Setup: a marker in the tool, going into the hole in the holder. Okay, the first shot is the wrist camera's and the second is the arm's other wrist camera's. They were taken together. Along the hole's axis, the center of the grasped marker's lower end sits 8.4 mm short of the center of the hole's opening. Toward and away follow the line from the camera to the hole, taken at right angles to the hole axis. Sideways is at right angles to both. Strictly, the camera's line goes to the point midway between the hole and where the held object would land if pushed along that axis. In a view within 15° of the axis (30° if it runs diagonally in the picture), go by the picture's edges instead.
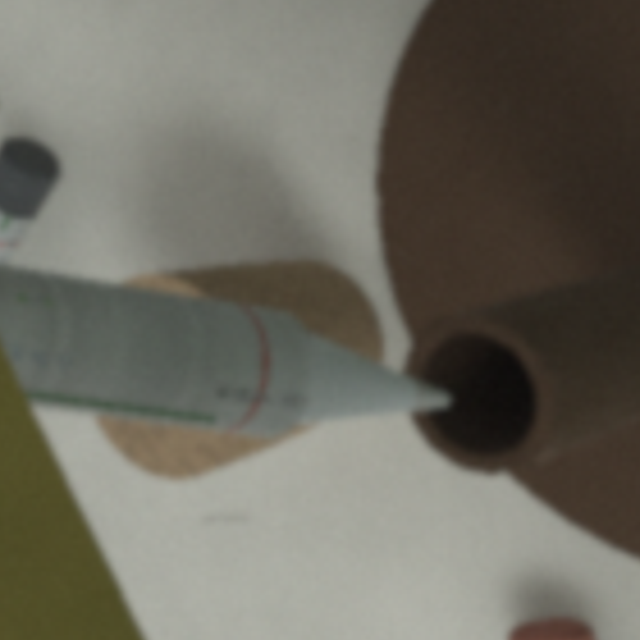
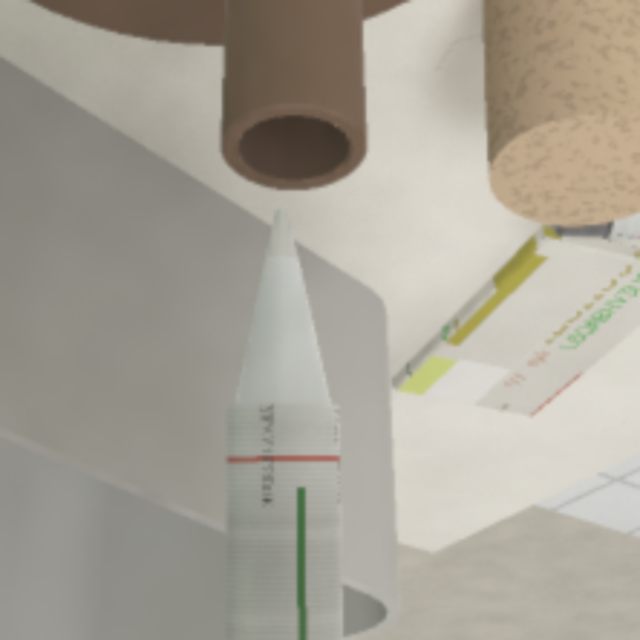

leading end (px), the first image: (445,399)
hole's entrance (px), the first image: (475,394)
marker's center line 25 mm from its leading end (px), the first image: (243,369)
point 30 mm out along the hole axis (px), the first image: (318,446)
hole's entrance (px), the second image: (294,150)
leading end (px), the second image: (281,210)
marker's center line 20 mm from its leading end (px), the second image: (282,392)
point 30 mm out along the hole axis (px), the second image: (294,387)
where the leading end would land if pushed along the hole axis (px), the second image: (281,149)
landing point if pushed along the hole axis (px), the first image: (485,386)
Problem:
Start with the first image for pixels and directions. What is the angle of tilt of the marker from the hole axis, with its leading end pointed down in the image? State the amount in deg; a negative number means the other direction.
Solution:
20
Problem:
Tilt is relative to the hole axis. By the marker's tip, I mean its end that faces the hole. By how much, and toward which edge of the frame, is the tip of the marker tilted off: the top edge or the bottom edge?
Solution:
20° toward the bottom edge
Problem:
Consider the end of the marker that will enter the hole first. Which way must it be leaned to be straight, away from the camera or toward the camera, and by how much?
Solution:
Away from the camera, 13°
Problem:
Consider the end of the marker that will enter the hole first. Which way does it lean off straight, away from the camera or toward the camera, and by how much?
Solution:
Toward the camera, 13°
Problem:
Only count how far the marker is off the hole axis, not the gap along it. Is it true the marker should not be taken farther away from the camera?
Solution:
No
